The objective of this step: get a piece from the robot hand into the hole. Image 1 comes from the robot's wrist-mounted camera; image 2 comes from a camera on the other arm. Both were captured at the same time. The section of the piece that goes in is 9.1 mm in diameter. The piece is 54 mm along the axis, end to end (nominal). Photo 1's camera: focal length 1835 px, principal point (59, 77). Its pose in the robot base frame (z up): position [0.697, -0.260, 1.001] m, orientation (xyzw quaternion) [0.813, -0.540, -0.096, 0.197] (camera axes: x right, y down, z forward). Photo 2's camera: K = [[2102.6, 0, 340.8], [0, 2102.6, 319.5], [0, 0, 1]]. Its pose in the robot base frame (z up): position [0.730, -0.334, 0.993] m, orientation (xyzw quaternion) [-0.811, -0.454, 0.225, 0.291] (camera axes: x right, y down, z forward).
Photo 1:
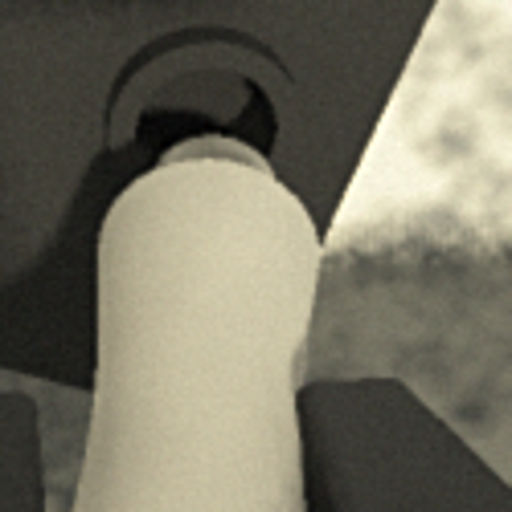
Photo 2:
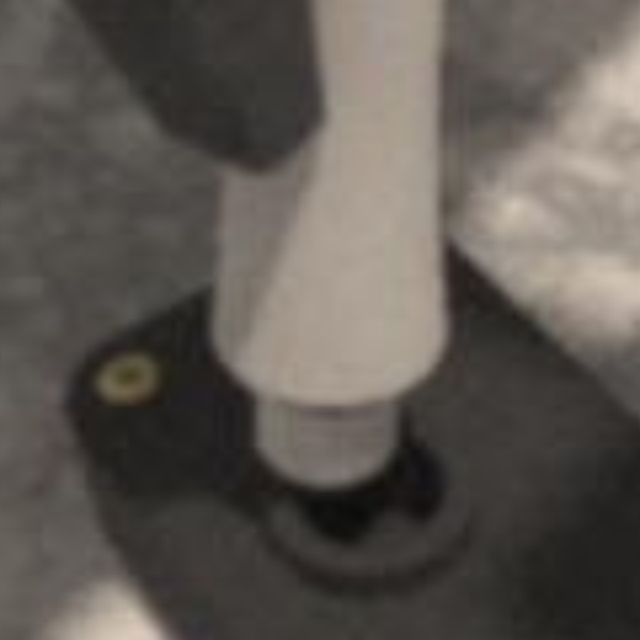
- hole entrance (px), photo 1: (206, 131)
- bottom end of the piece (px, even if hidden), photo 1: (213, 190)
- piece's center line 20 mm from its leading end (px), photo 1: (202, 337)
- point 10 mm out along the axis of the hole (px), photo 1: (225, 197)
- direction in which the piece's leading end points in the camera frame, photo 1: [0.11, -0.40, 0.91]
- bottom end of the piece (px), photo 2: (326, 438)
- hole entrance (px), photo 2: (370, 487)
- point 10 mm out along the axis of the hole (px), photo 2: (356, 390)
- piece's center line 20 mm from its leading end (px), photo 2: (331, 199)
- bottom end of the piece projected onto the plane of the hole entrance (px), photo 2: (331, 469)
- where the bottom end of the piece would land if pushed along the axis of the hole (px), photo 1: (207, 169)

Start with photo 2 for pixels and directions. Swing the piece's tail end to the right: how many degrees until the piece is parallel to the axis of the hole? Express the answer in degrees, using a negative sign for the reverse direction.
-8

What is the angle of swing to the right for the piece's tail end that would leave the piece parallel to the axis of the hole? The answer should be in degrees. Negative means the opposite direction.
-8

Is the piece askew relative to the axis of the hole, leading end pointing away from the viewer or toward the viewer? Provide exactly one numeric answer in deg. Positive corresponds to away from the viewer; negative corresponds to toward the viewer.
-6

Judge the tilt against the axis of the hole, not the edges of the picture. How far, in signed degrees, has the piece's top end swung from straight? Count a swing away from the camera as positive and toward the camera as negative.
+6°

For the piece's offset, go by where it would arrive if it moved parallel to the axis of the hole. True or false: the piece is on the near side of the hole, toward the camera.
False
